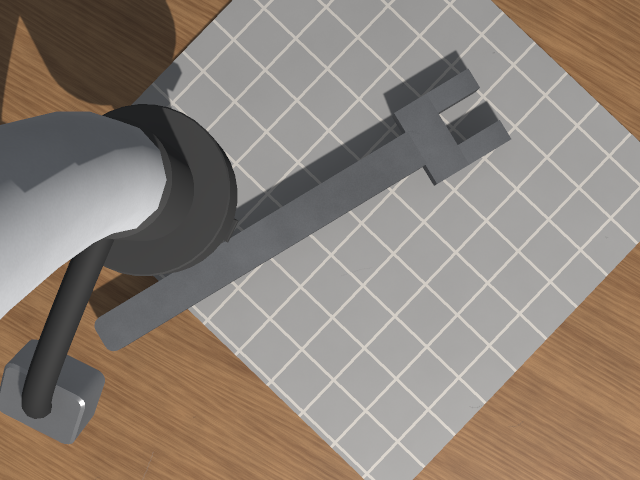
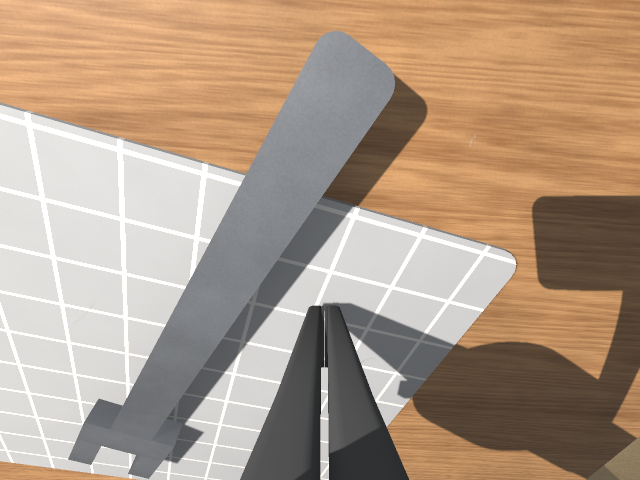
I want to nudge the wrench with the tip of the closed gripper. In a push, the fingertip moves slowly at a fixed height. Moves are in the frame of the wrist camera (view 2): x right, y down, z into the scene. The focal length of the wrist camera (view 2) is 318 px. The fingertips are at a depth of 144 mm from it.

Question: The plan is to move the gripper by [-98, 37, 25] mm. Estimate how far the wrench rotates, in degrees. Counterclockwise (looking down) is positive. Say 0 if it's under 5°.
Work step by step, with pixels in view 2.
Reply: The push goes from [324, 308] to [138, 367].
In view 2, it goes mostly left.
The center of mass is at [176, 357].
The push's line passes through the center of mass.
Pushing left, through the center of mass, slides it with almost no turn.
Answer: 0
